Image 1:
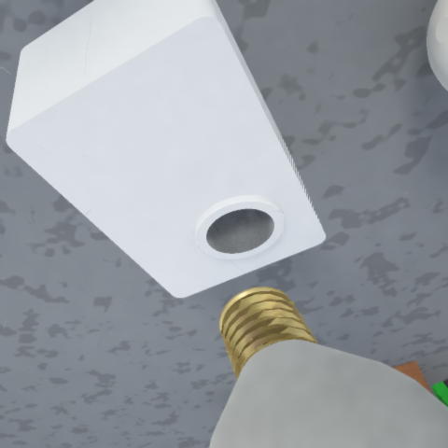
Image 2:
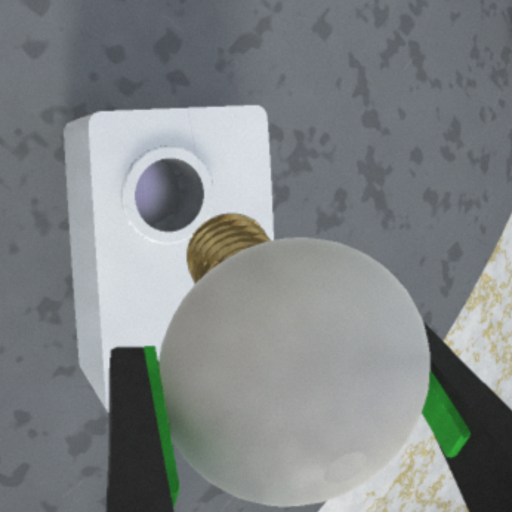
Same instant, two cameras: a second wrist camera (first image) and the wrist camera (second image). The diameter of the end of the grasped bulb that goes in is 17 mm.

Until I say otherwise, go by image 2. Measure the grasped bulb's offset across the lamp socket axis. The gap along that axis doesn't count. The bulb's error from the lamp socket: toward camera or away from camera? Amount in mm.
Away from camera, 2.6 mm.

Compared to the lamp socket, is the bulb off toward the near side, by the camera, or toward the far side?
Toward the far side, 2.6 mm.

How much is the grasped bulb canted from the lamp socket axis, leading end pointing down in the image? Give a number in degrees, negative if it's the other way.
-19.9

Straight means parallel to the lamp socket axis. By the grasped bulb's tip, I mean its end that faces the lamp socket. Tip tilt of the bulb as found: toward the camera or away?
As found, the tip is tilted 6.0° away from the camera.

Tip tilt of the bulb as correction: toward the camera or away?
As correction, the tip should be tilted 6.0° toward the camera.

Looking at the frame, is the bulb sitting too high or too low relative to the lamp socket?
Too low
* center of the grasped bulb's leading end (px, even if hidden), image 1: (255, 316)
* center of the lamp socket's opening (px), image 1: (240, 232)
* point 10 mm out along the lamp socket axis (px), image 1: (248, 262)
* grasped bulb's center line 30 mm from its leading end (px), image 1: (313, 436)
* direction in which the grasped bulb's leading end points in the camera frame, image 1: [-0.12, -0.46, 0.88]
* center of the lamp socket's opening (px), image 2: (170, 195)
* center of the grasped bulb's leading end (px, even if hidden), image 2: (225, 249)
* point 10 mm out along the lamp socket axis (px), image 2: (185, 197)
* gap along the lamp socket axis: 30.4 mm
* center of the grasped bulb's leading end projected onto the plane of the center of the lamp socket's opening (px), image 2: (170, 231)
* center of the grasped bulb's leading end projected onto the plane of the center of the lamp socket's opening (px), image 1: (227, 213)
